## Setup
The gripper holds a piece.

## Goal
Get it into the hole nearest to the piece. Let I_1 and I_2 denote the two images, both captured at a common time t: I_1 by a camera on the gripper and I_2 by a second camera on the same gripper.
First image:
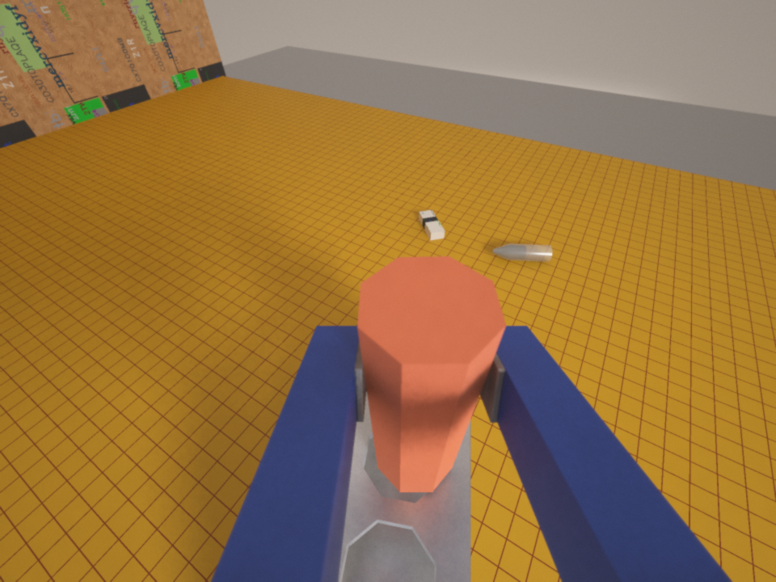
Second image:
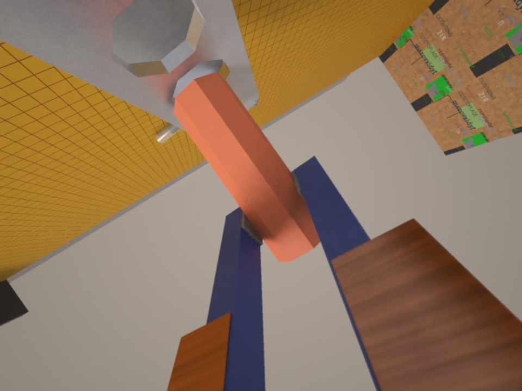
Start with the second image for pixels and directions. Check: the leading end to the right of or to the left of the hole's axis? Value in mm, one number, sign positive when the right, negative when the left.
-3.9

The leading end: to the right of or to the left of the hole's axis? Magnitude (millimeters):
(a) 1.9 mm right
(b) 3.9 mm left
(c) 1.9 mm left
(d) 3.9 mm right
b

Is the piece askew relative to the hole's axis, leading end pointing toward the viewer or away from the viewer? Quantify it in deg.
Away, 0.6°

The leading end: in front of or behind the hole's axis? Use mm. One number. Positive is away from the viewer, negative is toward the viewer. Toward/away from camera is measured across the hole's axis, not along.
2.1
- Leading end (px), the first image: [414, 451]
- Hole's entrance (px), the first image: [403, 456]
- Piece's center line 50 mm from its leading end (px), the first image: [419, 395]
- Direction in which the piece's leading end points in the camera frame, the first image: [0.03, 0.68, 0.73]
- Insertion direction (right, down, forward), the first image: [0.01, 0.68, 0.73]
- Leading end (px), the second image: [200, 96]
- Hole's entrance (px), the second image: [201, 85]
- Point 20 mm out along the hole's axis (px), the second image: [224, 118]
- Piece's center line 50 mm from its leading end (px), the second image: [255, 175]
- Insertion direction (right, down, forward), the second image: [-0.57, -0.82, -0.01]
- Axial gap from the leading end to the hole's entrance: 2.9 mm
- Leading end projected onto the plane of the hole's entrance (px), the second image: [196, 92]
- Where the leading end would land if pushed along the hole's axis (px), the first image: [413, 453]

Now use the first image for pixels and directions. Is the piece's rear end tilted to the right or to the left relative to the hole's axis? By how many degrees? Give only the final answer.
Left, 0.9°
